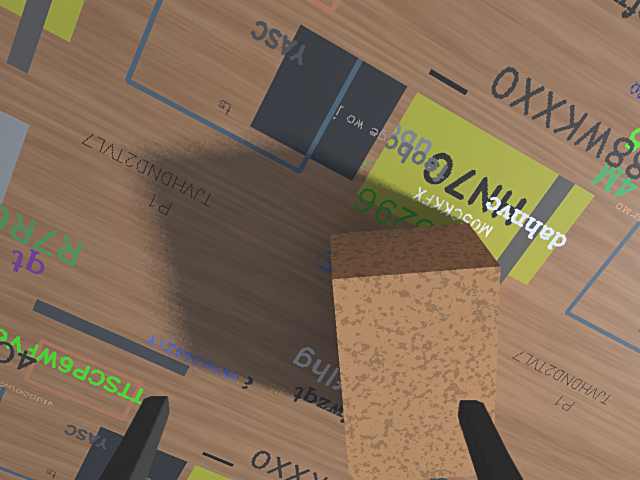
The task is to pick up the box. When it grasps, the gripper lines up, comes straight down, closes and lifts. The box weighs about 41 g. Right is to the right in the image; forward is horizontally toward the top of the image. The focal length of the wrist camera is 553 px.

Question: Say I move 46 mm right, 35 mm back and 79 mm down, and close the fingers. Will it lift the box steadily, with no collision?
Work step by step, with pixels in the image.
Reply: Open fingertips: [359, 343] and [526, 345]
Their height above the table: 19 mm
Way in: a finger hits the box at [362, 369].
Answer: No
